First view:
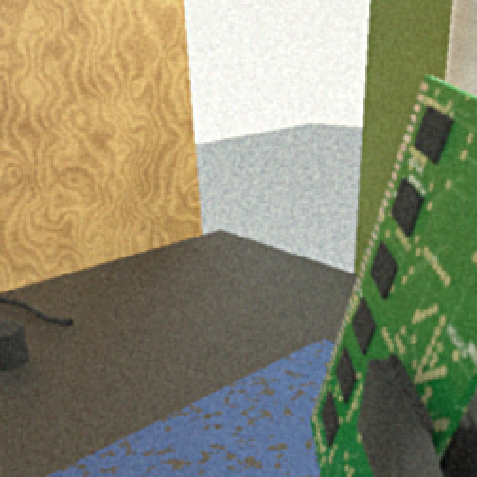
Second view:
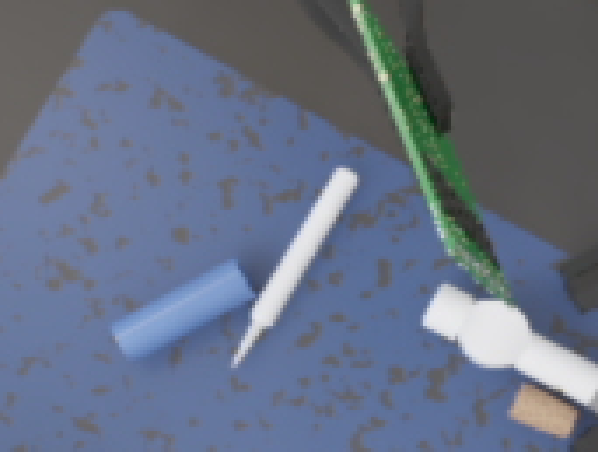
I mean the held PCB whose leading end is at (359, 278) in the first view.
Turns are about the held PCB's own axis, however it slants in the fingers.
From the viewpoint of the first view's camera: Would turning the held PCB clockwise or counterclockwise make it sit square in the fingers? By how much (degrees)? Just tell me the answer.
counterclockwise, 9°
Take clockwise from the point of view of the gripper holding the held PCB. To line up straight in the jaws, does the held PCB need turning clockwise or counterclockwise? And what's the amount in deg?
counterclockwise, 9°
